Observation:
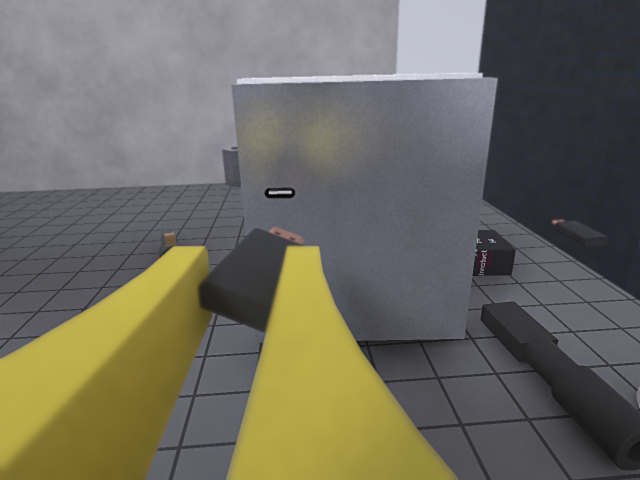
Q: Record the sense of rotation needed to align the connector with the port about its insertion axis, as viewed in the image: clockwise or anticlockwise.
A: anticlockwise
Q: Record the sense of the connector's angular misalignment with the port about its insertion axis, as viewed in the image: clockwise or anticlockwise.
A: clockwise
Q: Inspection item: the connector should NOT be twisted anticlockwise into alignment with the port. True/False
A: False
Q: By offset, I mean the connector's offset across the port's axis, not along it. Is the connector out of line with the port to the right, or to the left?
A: right
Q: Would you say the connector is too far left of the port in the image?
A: No
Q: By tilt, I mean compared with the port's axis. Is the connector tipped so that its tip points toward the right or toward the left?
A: Its tip points toward the right.
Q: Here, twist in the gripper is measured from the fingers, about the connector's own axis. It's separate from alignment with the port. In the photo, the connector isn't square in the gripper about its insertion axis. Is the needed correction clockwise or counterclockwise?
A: Counterclockwise
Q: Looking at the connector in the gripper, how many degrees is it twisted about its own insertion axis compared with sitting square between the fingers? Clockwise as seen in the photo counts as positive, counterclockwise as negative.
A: 18°
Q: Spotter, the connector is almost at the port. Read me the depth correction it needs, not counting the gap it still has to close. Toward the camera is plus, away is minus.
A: +2.3 mm
